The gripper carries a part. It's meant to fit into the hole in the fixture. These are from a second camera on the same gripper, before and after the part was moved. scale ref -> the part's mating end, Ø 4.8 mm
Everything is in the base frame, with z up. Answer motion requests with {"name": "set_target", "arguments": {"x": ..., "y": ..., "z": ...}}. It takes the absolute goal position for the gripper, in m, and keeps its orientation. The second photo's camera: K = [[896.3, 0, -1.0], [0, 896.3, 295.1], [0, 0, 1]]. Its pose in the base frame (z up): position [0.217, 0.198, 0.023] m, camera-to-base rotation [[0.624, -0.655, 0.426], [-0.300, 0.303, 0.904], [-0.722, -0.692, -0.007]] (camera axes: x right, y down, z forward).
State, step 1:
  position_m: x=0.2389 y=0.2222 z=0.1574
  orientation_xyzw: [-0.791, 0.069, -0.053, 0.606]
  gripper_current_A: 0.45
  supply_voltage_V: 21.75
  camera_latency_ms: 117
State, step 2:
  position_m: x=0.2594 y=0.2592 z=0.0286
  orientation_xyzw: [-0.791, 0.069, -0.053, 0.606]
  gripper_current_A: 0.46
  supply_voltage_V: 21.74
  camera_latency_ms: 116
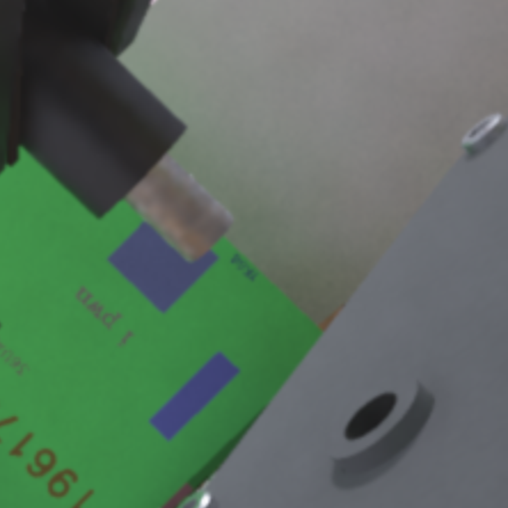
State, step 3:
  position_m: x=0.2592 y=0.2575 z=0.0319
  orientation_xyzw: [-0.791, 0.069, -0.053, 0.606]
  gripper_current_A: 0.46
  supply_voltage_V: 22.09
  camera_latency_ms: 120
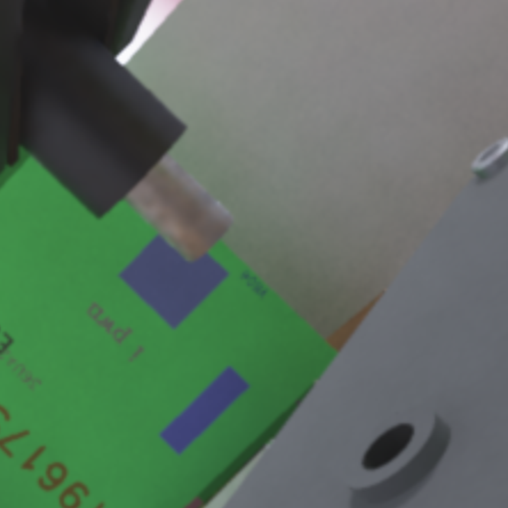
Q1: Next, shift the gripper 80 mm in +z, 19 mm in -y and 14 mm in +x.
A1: {"name": "set_target", "arguments": {"x": 0.2732, "y": 0.2385, "z": 0.1119}}
